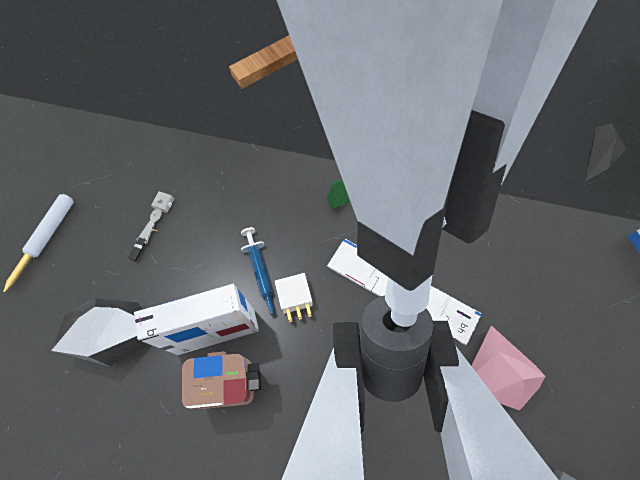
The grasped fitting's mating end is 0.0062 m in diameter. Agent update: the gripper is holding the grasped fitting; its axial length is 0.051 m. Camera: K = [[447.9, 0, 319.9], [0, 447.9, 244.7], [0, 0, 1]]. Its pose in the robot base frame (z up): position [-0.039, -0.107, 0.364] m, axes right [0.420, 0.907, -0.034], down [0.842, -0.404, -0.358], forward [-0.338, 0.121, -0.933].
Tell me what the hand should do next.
Move the grasped fitting 1 mm left and 1 mm away from the camera. Then push it straight in.
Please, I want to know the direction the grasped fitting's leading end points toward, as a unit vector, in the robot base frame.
[0.41, -0.19, -0.89]
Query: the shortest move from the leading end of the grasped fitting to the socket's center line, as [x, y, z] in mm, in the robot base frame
[-1.5, -0.6, -0.6]
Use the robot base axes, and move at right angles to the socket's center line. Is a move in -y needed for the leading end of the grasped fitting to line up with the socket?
Yes
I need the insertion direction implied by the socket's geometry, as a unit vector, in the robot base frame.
[0.41, -0.18, -0.89]
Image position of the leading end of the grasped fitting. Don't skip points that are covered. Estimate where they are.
(403, 316)
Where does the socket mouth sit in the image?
(397, 319)
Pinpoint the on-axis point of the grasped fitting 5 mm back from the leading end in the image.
(405, 303)
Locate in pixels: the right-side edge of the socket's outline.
(411, 322)
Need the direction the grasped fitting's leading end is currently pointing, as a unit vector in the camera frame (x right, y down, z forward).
[0.03, 0.74, 0.67]
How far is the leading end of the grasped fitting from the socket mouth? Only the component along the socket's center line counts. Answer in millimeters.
3 mm
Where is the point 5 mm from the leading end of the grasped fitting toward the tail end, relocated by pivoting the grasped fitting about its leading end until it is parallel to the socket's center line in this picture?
(405, 303)
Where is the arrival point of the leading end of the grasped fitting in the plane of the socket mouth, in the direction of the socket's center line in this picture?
(402, 324)
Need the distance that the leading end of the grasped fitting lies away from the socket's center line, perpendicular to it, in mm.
2
